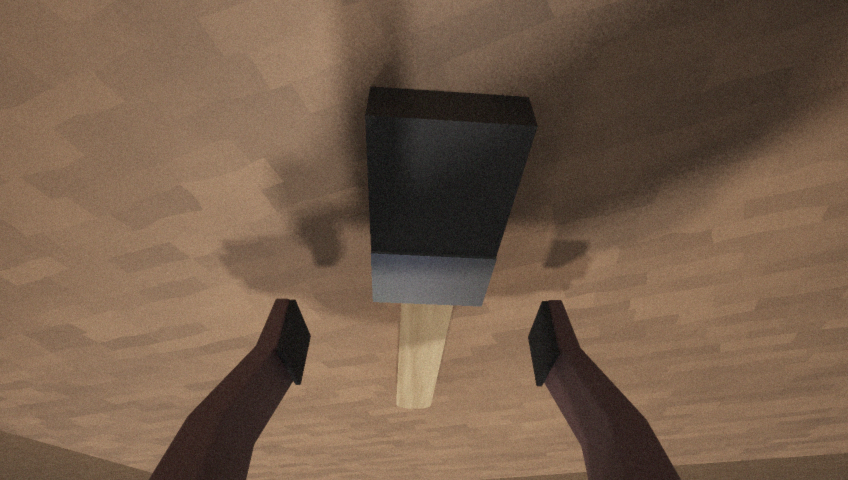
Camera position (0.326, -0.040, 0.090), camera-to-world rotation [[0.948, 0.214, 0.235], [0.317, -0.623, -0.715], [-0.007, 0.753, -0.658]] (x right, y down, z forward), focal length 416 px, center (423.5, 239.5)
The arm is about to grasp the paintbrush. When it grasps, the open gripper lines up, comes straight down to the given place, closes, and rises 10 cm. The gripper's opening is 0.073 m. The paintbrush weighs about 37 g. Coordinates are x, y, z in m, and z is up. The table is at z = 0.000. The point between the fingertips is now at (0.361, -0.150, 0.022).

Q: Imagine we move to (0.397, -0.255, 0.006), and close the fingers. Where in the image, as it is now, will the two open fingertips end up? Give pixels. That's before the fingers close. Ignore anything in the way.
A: (355, 398) and (490, 399)

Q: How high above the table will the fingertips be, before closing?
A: 0.006 m

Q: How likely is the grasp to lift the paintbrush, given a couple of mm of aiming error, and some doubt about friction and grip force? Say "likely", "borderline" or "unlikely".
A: likely

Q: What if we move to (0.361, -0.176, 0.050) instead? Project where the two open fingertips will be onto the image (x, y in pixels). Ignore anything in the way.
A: (277, 437) and (507, 438)
